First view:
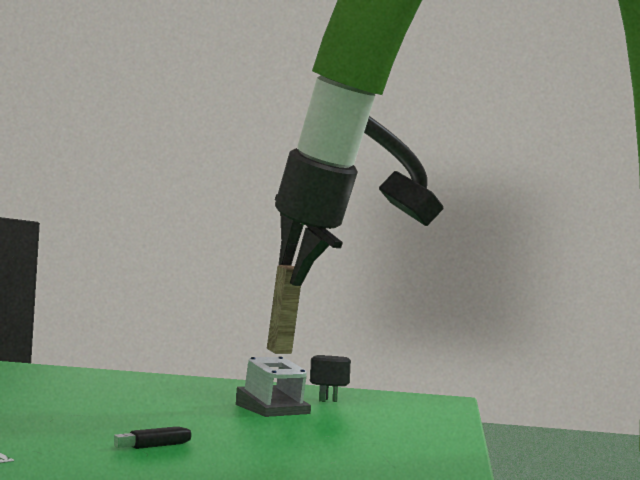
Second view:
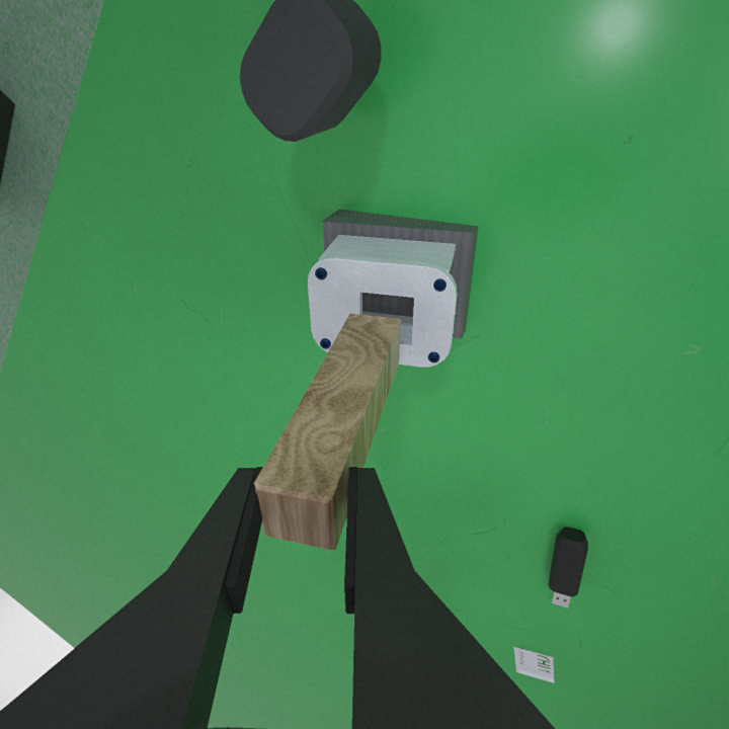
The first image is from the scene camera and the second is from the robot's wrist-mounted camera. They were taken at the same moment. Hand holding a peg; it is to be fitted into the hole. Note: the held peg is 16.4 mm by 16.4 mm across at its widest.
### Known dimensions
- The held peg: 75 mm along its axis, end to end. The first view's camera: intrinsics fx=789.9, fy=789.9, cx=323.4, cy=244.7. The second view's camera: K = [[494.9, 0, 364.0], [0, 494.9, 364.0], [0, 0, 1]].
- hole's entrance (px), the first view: (277, 365)
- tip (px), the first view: (279, 351)
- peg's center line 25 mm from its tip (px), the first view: (282, 323)
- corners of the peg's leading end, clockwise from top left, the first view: (267, 349), (282, 349), (290, 353), (275, 354)
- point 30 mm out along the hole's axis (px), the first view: (282, 332)
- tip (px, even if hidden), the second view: (375, 336)
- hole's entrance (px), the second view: (386, 319)
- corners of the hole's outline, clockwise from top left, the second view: (359, 291), (414, 297), (411, 345), (360, 339)
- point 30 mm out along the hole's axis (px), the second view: (365, 367)
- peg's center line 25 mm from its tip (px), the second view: (356, 380)
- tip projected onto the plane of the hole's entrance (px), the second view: (383, 318)
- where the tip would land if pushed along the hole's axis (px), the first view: (277, 365)
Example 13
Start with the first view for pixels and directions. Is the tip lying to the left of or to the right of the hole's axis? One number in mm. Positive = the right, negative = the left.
-0.5
